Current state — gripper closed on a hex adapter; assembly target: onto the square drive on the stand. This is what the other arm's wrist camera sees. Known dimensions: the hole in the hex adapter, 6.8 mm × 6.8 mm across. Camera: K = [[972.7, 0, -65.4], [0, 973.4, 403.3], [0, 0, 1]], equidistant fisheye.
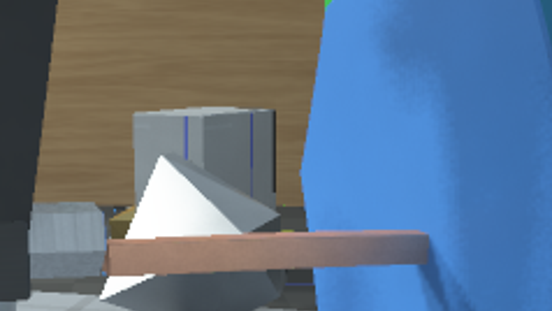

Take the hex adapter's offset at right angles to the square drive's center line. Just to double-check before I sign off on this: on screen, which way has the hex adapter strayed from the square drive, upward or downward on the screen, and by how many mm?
Upward, 4 mm
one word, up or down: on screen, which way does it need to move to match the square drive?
down
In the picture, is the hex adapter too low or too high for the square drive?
It's too high in the picture.
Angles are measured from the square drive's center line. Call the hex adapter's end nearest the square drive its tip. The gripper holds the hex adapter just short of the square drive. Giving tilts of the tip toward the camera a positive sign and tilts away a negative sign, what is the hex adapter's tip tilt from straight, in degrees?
-4°
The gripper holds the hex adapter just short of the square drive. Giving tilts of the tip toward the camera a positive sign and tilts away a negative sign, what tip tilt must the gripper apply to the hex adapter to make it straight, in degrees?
+4°
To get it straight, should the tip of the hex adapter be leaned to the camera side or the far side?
Lean it 4° to the camera side.
